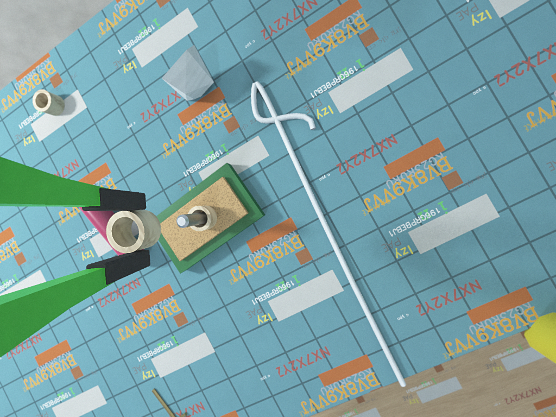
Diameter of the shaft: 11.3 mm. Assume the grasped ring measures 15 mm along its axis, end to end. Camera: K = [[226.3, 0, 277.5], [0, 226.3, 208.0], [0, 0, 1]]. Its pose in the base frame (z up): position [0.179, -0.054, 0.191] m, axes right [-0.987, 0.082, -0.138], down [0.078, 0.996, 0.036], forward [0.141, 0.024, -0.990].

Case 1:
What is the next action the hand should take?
It's lined up and straight, so push it straight on.
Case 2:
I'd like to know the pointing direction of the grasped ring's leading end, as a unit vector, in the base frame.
[0.00, 0.00, -1.00]
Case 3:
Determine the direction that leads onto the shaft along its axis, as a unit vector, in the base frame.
[0.00, 0.00, -1.00]
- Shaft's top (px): (181, 221)
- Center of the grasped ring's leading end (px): (143, 228)
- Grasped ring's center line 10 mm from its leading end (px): (131, 231)
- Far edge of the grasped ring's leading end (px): (126, 231)
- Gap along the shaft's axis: 44 mm
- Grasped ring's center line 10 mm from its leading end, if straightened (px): (131, 230)
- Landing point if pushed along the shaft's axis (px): (181, 222)
